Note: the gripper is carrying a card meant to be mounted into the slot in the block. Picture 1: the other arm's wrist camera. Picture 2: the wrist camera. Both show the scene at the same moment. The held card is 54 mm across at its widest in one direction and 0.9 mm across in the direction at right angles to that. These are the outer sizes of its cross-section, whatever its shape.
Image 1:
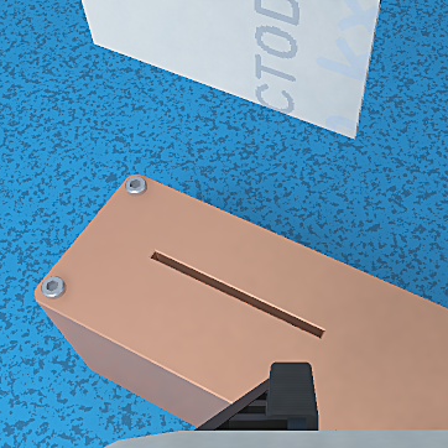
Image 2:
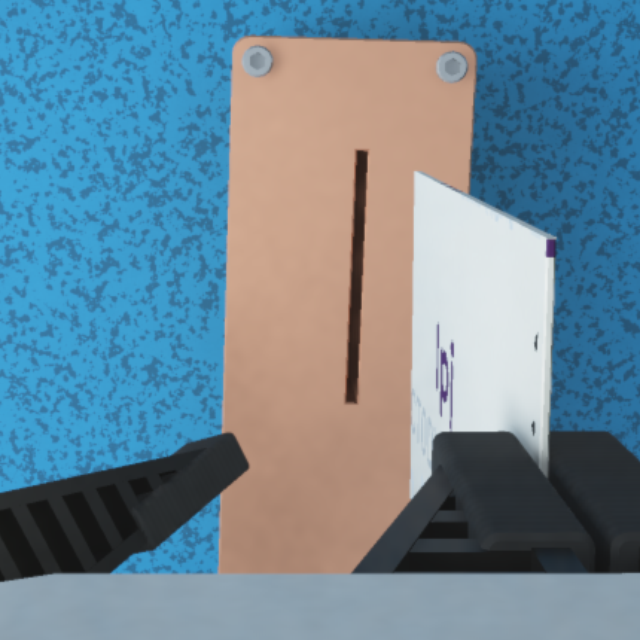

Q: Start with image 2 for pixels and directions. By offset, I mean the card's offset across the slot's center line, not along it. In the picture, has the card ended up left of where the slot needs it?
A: No
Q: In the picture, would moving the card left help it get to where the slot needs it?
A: Yes
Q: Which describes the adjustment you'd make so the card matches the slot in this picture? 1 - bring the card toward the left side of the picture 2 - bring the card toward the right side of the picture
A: 1
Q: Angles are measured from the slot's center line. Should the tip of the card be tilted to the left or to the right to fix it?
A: The tip should be tilted to the right.
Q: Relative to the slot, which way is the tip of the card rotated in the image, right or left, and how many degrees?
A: Left, 2 degrees
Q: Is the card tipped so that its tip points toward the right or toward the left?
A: Its tip points toward the left.
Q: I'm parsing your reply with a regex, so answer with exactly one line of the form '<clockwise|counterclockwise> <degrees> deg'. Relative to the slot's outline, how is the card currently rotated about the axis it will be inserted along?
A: counterclockwise 2 deg
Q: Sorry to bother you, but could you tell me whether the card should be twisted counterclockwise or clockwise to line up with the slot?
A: Clockwise
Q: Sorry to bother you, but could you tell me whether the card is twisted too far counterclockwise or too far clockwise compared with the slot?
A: Counterclockwise
